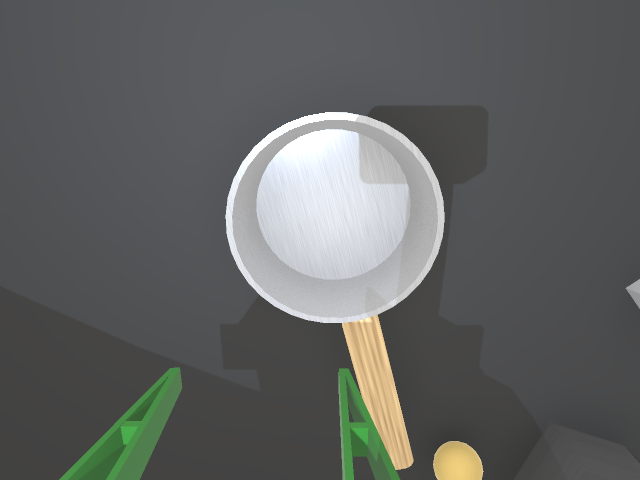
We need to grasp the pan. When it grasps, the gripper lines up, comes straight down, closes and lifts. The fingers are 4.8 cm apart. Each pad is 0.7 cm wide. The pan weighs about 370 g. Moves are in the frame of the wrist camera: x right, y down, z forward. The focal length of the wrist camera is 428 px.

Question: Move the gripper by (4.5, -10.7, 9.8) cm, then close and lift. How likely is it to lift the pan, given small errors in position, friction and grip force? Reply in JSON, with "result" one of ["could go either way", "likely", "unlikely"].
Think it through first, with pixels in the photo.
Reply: Open fingertips: (324, 117) and (415, 117)
Their height above the table: 2.9 cm
Way in: a finger hits the pan at (324, 114).
Answer: {"result": "unlikely"}

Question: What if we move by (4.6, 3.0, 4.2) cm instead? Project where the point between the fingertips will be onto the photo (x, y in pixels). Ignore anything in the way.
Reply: (388, 418)

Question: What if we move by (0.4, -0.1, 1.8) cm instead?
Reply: (278, 359)

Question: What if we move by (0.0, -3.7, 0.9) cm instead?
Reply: (263, 254)

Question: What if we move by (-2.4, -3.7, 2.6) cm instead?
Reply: (204, 255)

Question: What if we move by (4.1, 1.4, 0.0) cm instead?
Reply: (394, 425)

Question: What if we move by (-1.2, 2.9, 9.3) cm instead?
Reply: (262, 376)

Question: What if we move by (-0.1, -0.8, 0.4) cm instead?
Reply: (256, 349)
